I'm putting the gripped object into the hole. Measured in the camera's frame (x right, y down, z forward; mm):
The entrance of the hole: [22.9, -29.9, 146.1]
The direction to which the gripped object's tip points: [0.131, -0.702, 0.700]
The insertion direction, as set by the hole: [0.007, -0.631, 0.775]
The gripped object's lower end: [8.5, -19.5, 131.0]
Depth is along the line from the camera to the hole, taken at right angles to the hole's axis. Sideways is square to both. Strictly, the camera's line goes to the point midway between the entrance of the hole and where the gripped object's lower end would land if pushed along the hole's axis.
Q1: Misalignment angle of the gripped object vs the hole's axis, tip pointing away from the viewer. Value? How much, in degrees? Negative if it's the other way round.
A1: -4.3
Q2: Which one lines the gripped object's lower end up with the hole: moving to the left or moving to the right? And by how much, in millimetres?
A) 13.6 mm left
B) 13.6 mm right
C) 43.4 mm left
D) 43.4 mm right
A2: B
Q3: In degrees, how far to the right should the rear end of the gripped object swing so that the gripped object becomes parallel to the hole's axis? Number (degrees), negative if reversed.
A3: 8.2
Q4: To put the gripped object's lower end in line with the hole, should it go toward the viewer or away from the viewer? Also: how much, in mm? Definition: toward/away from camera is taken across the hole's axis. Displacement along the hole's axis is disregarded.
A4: Away, 4.4 mm
